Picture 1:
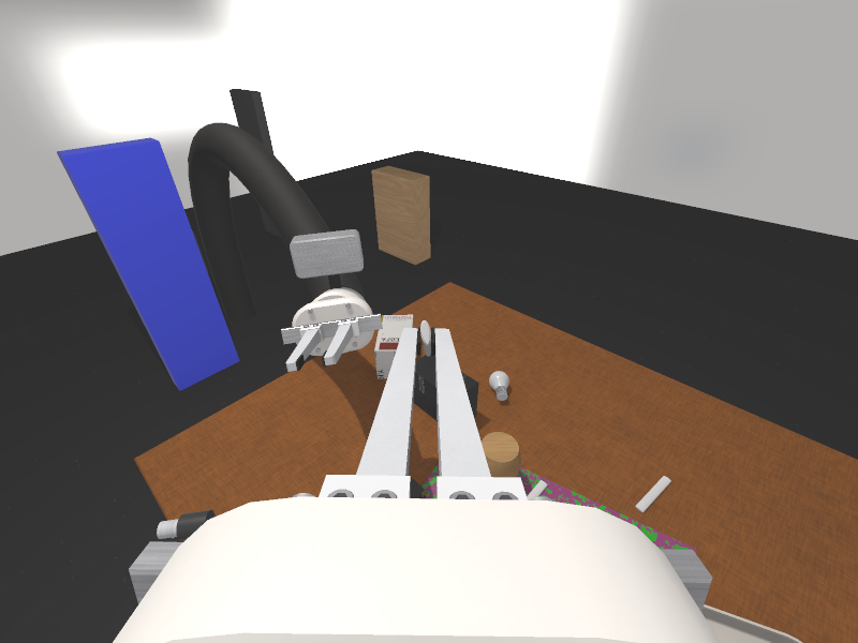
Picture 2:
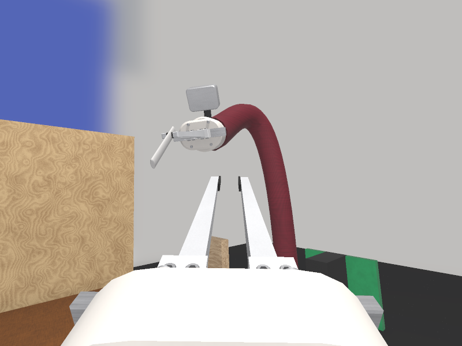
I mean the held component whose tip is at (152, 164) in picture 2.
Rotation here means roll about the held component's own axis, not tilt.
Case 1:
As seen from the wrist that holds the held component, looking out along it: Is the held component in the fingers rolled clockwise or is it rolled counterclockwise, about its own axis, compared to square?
counterclockwise

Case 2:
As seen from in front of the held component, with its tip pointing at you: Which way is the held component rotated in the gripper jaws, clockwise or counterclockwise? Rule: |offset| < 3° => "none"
clockwise
